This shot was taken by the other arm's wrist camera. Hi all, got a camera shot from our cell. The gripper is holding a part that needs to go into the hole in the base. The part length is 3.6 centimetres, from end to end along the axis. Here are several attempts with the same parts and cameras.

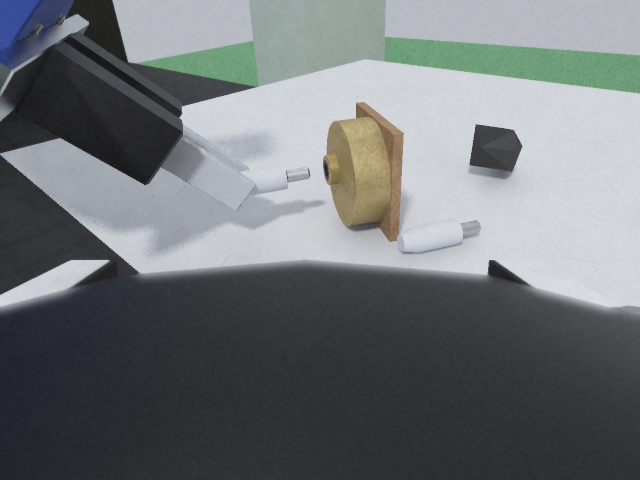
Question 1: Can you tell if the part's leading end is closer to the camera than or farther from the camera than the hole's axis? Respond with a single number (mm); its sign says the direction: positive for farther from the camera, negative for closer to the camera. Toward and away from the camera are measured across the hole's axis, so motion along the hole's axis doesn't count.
-3.5
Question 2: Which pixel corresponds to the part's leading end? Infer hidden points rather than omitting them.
x=309, y=172
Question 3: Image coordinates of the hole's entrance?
x=326, y=170

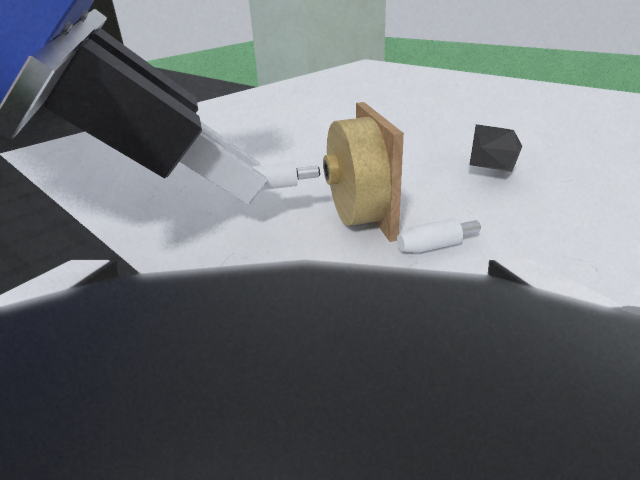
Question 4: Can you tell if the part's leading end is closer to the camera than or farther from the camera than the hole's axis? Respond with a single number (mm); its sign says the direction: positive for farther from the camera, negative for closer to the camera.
+1.3
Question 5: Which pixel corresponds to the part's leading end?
x=319, y=171
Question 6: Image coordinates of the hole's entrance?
x=326, y=170

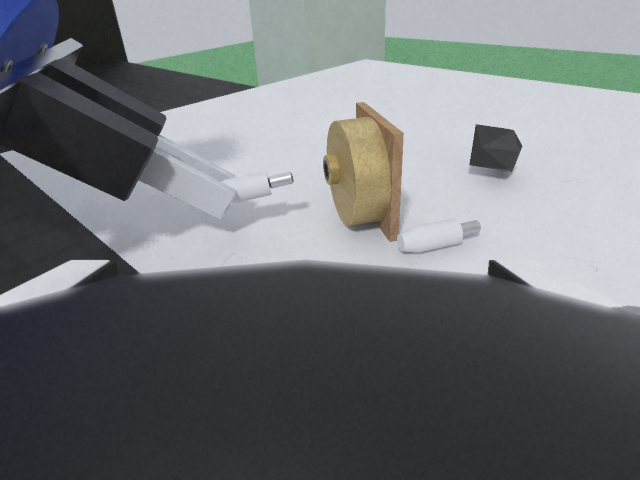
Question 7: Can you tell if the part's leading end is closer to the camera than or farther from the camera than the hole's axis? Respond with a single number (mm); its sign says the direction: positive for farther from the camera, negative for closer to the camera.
-2.1
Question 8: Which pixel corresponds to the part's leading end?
x=292, y=177
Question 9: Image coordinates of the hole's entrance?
x=326, y=170

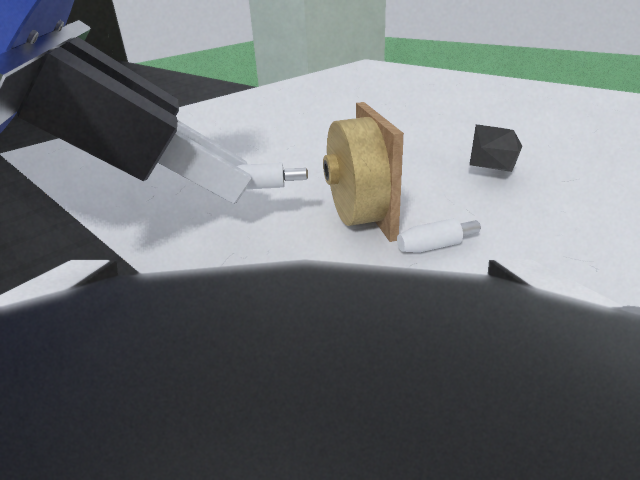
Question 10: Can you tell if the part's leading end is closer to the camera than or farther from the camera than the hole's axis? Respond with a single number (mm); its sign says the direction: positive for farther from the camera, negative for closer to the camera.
-3.2
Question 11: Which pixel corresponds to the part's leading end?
x=307, y=173
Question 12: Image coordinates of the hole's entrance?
x=326, y=170

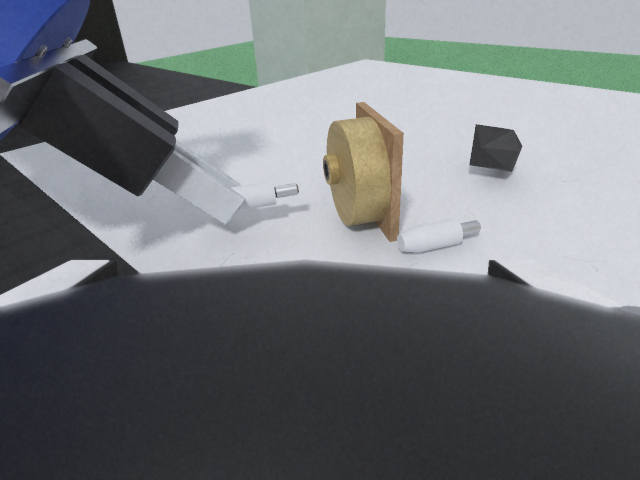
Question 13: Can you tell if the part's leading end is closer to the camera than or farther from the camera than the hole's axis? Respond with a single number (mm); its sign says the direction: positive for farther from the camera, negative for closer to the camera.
+3.2
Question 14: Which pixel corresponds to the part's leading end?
x=298, y=188
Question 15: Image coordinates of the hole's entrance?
x=326, y=170

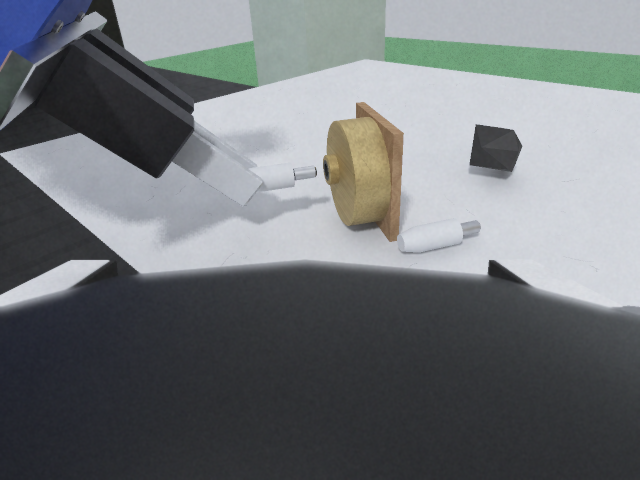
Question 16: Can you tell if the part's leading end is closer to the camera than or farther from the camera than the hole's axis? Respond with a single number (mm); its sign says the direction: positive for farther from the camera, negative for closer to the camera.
+0.2
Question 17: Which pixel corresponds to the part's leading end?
x=316, y=171
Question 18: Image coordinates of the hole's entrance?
x=326, y=170

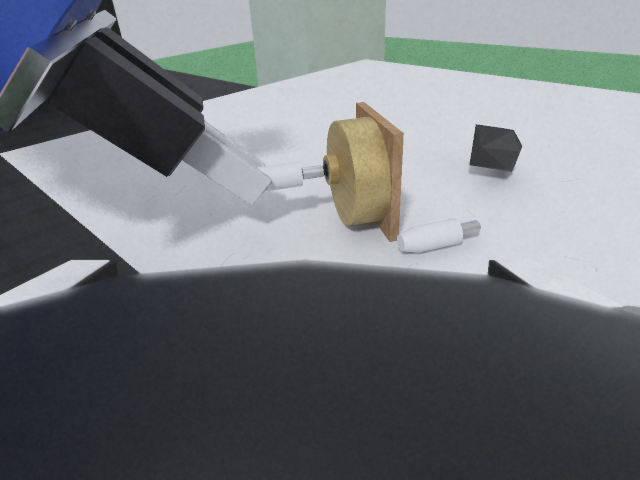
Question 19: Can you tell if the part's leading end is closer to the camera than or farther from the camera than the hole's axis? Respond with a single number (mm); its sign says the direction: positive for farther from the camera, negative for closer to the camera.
0.0
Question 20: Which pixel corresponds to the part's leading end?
x=324, y=170
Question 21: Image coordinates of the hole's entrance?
x=326, y=170

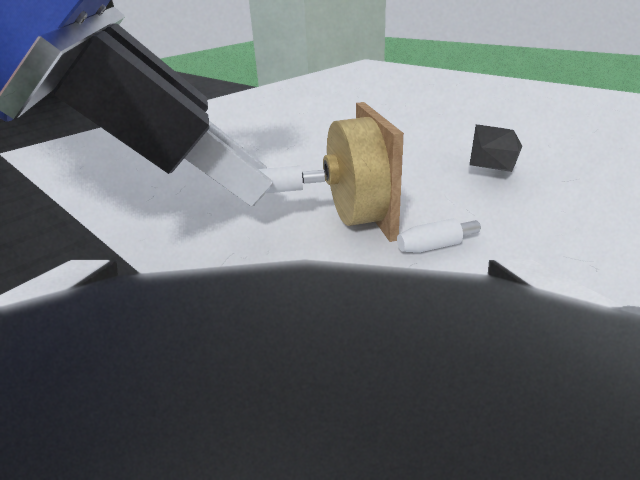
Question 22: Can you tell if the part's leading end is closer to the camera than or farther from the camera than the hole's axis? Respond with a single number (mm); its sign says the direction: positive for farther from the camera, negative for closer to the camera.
-2.6
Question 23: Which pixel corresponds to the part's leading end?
x=325, y=175
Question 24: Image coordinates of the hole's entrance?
x=326, y=170
